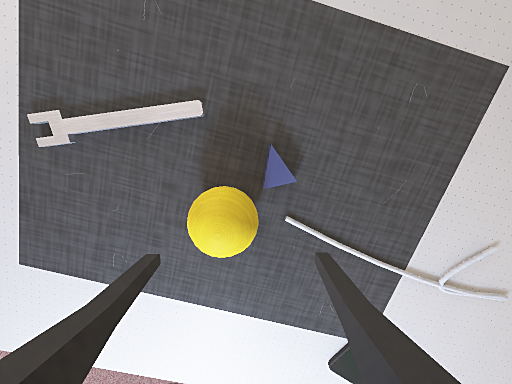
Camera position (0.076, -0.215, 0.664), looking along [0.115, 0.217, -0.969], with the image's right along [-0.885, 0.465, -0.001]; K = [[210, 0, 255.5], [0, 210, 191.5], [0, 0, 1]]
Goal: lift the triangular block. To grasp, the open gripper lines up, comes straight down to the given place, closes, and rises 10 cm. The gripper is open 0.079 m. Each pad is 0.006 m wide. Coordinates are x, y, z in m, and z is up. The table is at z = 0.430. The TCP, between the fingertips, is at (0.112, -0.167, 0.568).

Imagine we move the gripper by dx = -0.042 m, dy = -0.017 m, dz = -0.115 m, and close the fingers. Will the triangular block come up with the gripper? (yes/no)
no
